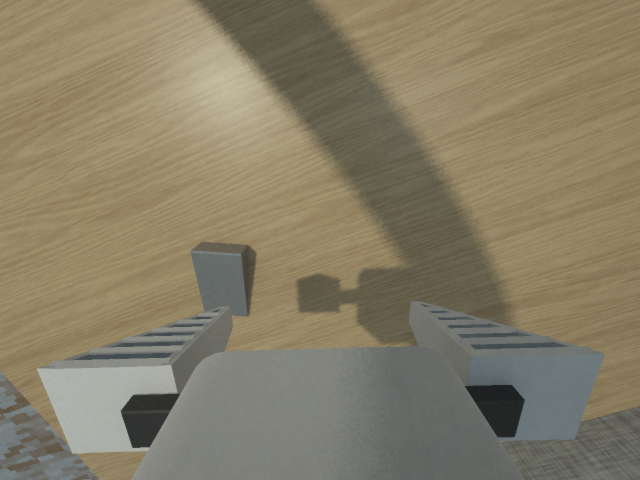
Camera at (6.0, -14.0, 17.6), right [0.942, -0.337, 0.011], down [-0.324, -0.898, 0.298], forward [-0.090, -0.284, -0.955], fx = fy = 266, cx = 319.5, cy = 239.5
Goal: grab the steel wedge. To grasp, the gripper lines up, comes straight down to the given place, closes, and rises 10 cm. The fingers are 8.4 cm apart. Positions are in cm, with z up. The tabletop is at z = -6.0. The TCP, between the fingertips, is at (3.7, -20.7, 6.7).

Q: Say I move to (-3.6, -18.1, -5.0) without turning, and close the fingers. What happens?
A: It slips out as the fingers close.

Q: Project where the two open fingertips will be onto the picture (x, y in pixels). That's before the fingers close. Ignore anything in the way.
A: (183, 241) and (278, 239)

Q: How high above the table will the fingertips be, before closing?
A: 1.0 cm

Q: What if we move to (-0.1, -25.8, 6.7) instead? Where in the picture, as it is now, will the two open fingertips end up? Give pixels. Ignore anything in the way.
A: (207, 414) and (363, 409)

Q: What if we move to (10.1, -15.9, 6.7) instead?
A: (326, 168) and (537, 163)

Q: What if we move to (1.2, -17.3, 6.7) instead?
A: (147, 271) and (336, 266)

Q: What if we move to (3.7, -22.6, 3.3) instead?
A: (262, 310) and (398, 306)

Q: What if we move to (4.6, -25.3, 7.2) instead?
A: (284, 392) and (453, 388)

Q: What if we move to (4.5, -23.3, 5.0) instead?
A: (273, 333) and (424, 329)

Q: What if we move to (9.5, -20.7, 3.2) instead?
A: (341, 251) and (486, 247)

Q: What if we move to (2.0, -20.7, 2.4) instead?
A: (227, 285) and (360, 282)
